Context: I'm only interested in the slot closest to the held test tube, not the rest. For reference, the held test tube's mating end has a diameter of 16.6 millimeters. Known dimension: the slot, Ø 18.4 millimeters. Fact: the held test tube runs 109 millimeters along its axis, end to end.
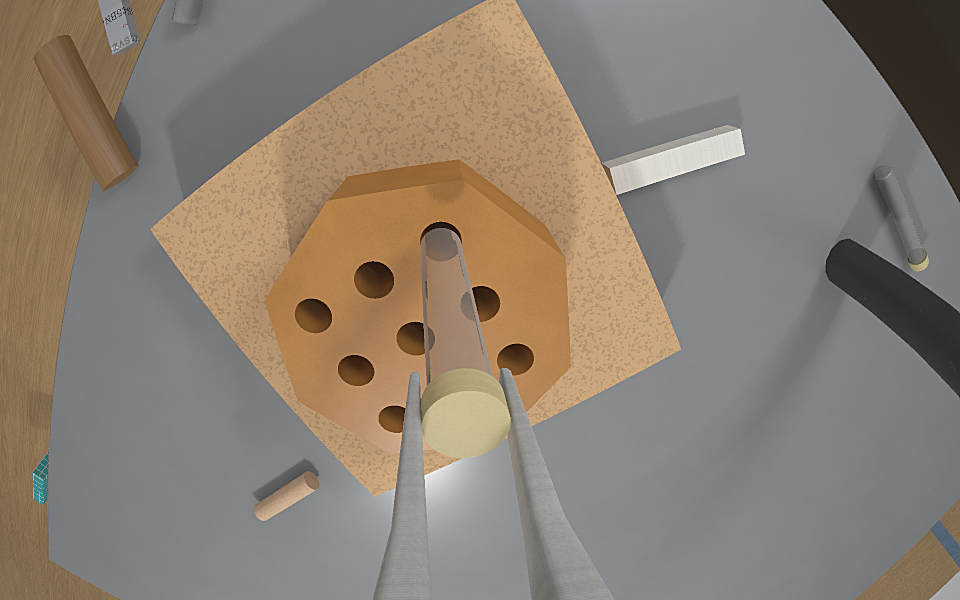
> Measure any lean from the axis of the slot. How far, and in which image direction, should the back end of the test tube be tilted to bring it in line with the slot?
3° to the left

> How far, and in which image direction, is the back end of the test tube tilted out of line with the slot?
3° to the right

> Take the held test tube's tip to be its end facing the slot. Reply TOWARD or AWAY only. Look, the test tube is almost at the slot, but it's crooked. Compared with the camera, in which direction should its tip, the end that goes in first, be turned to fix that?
AWAY

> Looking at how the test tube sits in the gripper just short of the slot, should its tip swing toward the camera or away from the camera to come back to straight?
Its tip should swing 2° away from the camera.

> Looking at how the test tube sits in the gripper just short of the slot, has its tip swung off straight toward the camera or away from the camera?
Its tip has swung 2° toward the camera.

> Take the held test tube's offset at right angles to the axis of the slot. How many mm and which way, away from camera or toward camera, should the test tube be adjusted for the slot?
4 mm away from the camera.

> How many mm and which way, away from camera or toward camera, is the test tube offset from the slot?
4 mm toward the camera.
